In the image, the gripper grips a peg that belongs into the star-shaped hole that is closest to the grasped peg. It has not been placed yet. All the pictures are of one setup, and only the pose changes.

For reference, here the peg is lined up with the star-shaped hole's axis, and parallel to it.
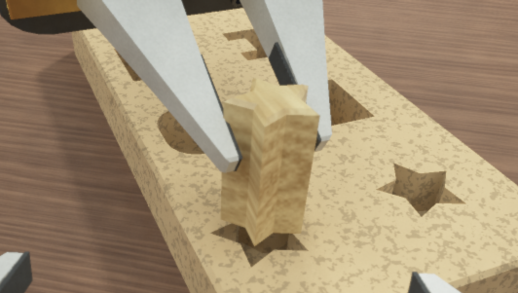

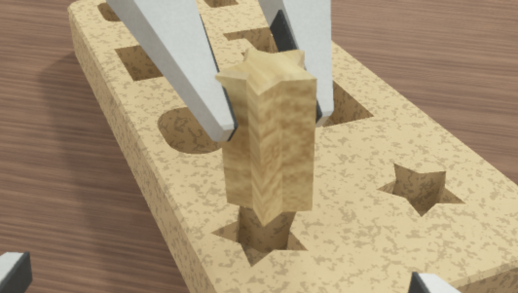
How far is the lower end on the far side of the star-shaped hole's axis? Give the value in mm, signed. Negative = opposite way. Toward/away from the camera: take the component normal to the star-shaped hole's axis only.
-2
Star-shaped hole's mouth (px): x=261, y=231
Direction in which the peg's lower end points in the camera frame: [0.08, 0.73, 0.67]

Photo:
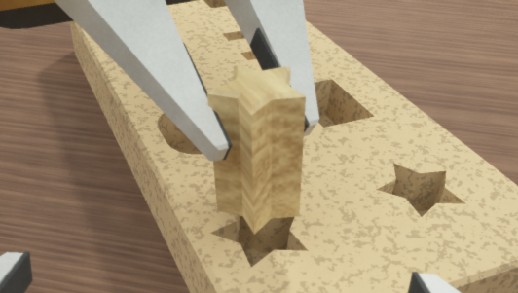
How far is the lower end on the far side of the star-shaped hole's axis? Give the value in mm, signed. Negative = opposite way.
+2
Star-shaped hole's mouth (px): x=261, y=231
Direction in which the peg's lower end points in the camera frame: [0.06, 0.71, 0.70]

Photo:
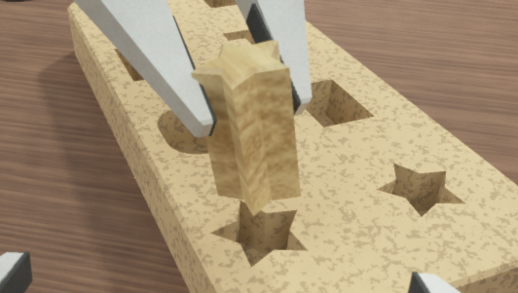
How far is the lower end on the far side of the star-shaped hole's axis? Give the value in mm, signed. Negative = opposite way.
+2
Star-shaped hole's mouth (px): x=261, y=231
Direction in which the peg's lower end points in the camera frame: [0.17, 0.71, 0.68]

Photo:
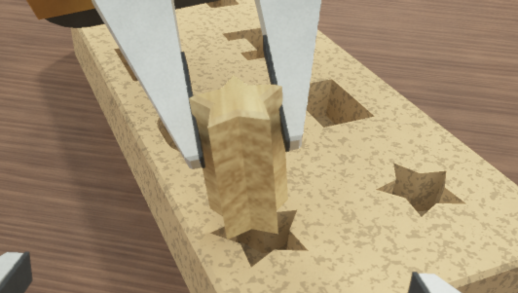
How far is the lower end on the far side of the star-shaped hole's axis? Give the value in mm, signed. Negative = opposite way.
+2
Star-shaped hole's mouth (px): x=261, y=231
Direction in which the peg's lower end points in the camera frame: [0.13, 0.69, 0.71]

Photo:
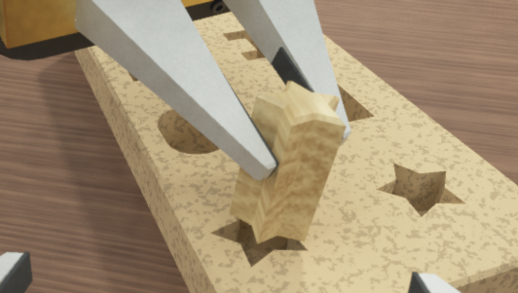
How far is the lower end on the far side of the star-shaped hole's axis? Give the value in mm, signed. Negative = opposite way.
+1
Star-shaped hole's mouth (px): x=261, y=231
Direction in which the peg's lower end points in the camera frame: [-0.16, 0.74, 0.66]

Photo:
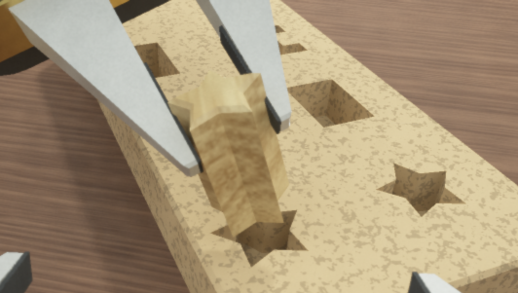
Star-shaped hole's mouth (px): x=261, y=231
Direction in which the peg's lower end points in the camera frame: [0.27, 0.63, 0.72]

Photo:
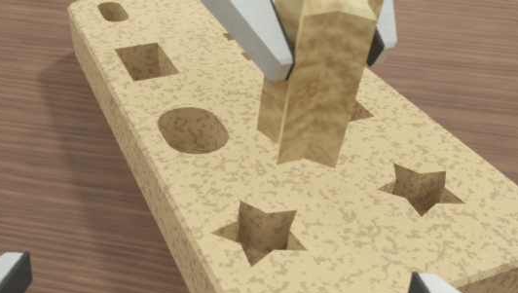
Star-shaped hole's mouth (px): x=261, y=231
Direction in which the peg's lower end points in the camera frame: [-0.06, 0.67, 0.74]
